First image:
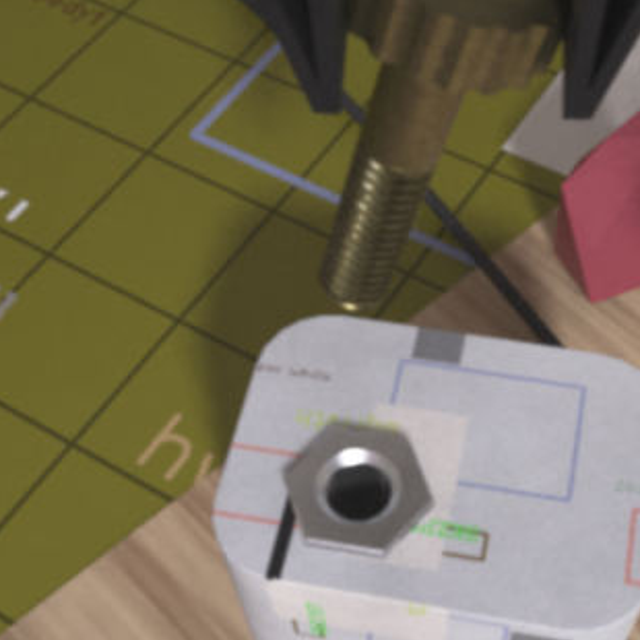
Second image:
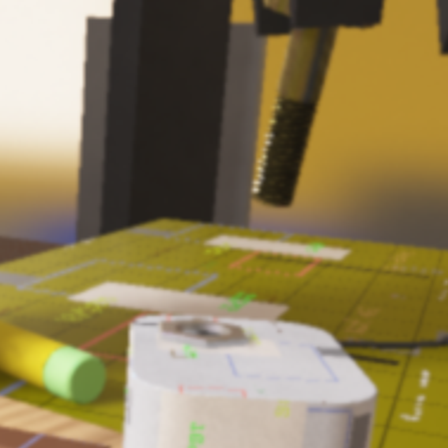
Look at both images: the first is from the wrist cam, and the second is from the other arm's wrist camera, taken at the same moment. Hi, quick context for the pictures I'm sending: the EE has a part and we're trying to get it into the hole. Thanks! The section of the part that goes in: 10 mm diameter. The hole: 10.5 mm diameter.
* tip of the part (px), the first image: (352, 284)
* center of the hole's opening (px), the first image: (358, 487)
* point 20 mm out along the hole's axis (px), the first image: (351, 416)
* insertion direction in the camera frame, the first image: [0.02, 0.46, 0.89]
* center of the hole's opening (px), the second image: (202, 329)
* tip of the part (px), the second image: (272, 200)
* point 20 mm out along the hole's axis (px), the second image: (210, 246)
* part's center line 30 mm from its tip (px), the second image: (304, 70)
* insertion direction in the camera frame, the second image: [-0.07, 0.95, 0.29]
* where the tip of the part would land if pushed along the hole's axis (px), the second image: (258, 330)
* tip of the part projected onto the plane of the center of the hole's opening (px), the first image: (362, 411)
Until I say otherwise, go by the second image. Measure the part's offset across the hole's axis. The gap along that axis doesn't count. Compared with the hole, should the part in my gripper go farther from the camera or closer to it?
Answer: It should go closer to the camera.
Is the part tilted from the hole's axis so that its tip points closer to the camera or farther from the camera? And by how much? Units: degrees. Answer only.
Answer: farther, 15 deg
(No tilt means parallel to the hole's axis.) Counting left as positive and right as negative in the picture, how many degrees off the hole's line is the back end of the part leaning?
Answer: -7°
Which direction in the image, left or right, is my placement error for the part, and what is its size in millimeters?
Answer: Right, 13.3 mm
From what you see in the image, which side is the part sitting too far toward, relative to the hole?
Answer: The right
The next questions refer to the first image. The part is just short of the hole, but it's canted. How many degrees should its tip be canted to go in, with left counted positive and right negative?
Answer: -16°
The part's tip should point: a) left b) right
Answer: b
